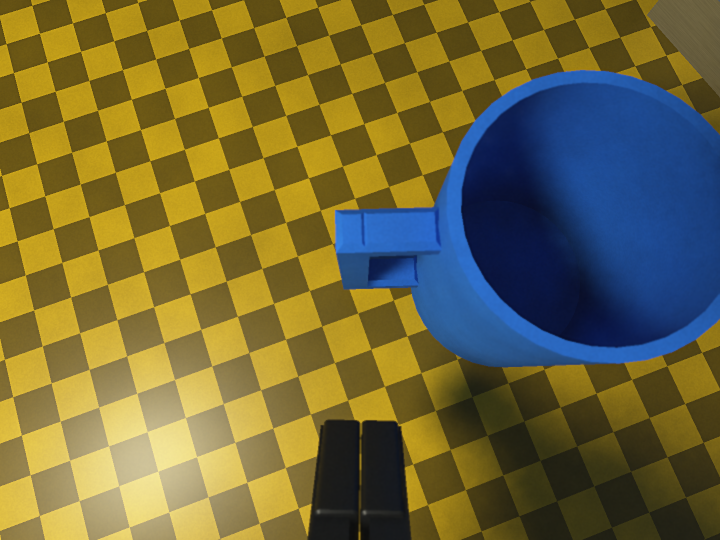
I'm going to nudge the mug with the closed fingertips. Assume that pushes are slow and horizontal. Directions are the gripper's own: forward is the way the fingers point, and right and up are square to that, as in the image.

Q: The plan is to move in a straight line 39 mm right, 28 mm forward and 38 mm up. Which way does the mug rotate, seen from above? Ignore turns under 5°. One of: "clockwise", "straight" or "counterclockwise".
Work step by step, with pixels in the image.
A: The push goes from (360, 449) to (496, 283).
In the image, it goes mostly up.
The center of mass is at (510, 257). Projected to the push's height, it's at (533, 239).
The push's line passes through the center of mass.
Pushing up, through the center of mass, slides it with almost no turn.
Answer: straight

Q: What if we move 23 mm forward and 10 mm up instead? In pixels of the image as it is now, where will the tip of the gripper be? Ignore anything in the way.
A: (361, 369)

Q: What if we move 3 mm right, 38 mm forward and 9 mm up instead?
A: (370, 345)
